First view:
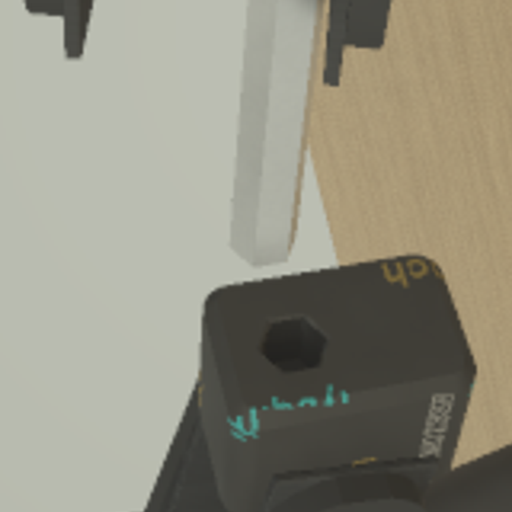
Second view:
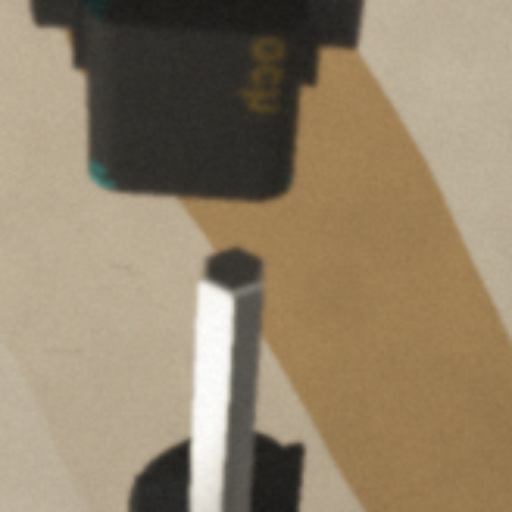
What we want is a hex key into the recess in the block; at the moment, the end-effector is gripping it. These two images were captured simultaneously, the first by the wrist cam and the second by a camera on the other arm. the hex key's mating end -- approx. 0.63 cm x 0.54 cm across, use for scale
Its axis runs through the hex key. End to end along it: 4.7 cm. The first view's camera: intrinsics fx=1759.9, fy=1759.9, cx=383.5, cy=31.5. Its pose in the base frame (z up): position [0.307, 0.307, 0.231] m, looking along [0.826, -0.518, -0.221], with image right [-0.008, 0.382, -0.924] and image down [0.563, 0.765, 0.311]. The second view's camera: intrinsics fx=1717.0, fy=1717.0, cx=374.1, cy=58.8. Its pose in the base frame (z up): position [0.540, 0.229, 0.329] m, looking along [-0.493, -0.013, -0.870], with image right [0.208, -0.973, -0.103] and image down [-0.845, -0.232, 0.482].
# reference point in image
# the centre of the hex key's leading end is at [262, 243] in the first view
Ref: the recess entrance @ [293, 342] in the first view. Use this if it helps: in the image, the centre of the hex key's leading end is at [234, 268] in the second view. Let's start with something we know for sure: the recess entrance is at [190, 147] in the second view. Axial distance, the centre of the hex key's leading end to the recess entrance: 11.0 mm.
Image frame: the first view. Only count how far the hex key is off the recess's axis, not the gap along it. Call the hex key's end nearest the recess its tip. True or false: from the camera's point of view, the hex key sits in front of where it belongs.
False

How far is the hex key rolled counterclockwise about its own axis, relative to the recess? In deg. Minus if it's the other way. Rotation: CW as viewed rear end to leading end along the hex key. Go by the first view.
0

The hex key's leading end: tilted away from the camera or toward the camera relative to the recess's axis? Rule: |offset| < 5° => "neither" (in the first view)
neither

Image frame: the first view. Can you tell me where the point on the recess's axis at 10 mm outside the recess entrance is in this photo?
[301, 281]

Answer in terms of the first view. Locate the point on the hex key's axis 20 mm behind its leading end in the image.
[276, 100]

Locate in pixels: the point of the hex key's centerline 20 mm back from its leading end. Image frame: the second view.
[225, 422]

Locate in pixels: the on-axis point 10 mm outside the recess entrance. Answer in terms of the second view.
[187, 235]

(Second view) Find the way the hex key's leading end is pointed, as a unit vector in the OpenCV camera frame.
[0.09, -0.78, -0.62]

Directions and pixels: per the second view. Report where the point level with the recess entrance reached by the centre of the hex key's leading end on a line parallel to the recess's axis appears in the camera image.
[239, 172]

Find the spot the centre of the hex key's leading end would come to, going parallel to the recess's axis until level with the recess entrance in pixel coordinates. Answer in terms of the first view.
[256, 311]

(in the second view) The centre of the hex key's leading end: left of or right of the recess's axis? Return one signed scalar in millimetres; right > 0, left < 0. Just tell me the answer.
4.1

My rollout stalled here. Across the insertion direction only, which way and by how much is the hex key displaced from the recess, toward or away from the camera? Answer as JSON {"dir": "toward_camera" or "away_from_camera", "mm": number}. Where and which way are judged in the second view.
{"dir": "toward_camera", "mm": 2.9}

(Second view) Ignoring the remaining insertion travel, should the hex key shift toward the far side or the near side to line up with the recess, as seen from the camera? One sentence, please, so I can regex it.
It should shift toward the far side.
